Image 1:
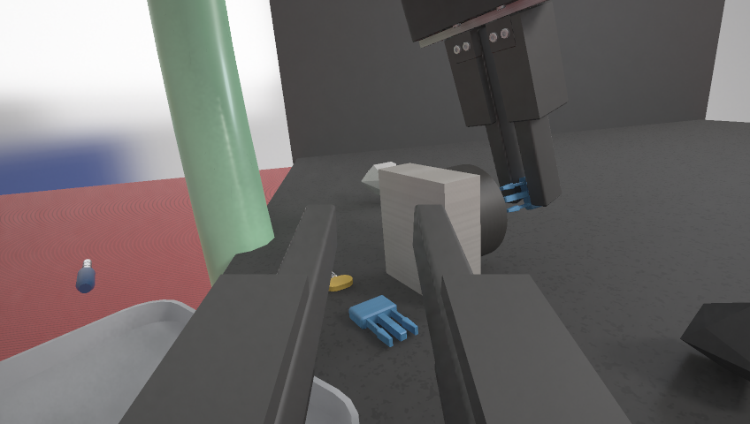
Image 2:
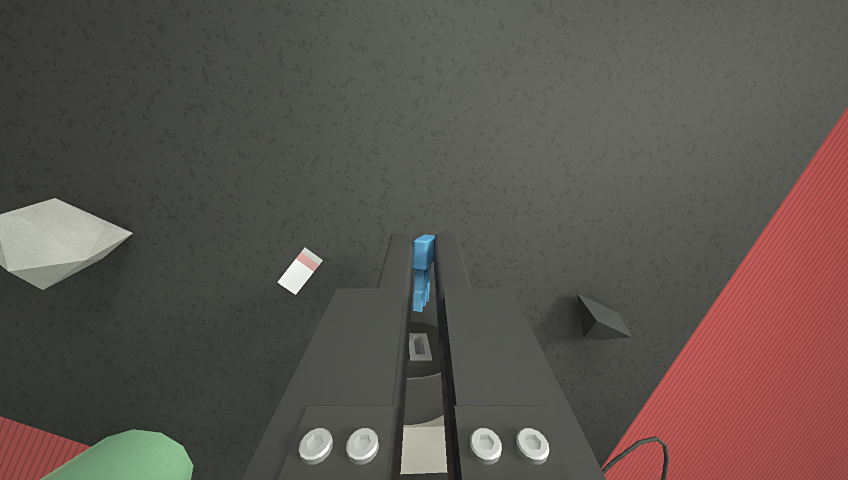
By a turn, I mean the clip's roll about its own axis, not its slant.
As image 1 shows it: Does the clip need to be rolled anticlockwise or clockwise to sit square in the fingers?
clockwise
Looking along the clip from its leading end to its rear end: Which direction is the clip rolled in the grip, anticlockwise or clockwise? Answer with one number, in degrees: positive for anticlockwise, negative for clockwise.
13
